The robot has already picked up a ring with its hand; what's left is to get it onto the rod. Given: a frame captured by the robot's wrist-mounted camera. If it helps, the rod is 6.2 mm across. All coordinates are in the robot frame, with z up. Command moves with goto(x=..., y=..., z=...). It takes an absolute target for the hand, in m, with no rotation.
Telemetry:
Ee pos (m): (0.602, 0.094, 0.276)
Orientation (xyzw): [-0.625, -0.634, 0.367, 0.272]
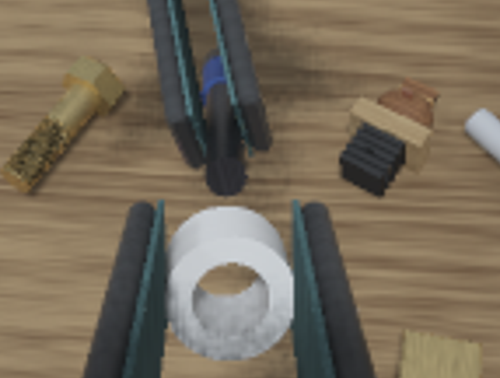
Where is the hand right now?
(0.602, 0.094, 0.276)
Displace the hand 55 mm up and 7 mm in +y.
goto(x=0.602, y=0.101, z=0.331)
